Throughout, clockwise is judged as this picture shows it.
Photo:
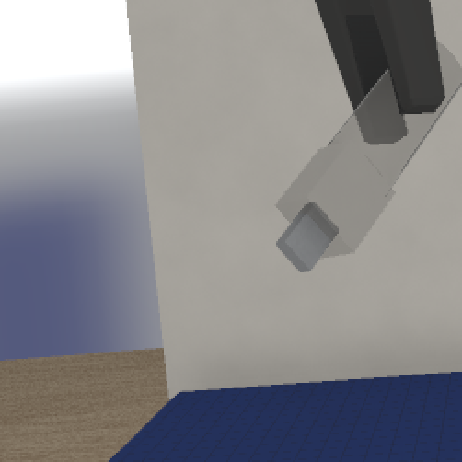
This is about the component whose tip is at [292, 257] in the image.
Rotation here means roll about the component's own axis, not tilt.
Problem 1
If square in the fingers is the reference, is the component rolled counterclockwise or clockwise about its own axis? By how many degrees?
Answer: clockwise, 17 degrees

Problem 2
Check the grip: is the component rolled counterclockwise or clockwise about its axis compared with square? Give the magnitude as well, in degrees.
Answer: clockwise, 17 degrees
